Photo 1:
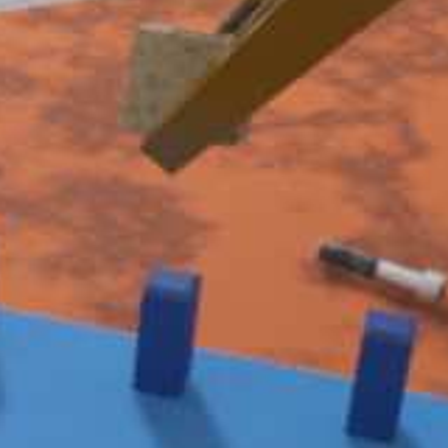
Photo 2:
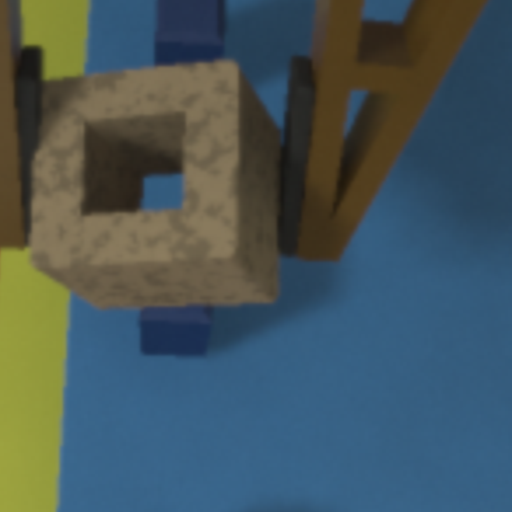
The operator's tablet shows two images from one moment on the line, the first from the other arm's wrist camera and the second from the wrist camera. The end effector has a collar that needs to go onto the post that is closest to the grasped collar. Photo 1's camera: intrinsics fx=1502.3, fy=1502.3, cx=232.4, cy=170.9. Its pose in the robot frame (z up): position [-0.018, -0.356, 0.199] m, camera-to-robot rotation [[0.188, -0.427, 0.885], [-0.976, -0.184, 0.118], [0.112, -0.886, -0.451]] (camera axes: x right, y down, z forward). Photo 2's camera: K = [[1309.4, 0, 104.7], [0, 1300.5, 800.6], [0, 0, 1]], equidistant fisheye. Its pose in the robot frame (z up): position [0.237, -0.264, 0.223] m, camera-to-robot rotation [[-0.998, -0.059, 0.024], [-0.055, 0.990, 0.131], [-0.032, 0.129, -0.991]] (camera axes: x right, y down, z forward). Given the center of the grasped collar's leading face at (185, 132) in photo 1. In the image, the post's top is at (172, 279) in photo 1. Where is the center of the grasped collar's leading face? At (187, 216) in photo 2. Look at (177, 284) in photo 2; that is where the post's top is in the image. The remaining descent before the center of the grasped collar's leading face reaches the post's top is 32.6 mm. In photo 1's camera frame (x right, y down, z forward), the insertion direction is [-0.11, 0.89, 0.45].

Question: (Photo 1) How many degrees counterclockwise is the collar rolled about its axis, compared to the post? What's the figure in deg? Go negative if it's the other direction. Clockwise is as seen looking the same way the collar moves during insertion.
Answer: 1.1
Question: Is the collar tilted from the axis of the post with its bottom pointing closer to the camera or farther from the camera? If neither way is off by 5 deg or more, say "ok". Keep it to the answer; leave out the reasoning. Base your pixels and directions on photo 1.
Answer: closer
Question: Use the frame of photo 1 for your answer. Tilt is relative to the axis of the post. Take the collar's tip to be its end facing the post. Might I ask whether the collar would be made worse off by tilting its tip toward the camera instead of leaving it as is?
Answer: Yes
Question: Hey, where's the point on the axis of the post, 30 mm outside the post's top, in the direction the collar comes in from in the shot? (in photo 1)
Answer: (187, 144)
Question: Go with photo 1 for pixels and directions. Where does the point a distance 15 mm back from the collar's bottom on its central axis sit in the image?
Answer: (197, 53)
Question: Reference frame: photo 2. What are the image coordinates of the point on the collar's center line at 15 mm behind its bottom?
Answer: (144, 174)
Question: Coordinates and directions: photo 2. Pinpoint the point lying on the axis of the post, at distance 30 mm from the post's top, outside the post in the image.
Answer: (183, 219)
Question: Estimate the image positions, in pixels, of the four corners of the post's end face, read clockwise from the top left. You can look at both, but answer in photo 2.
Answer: (151, 257), (206, 261), (204, 312), (148, 309)
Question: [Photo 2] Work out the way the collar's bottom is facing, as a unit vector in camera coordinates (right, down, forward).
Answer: [0.35, -0.12, 0.93]
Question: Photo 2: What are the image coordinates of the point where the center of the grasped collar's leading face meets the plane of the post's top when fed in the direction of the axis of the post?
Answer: (180, 288)
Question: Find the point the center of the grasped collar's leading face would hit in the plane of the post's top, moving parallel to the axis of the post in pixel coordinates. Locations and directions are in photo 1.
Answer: (169, 279)
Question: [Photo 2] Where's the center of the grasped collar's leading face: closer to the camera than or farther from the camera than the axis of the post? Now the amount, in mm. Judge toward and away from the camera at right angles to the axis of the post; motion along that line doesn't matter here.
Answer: closer, 1 mm
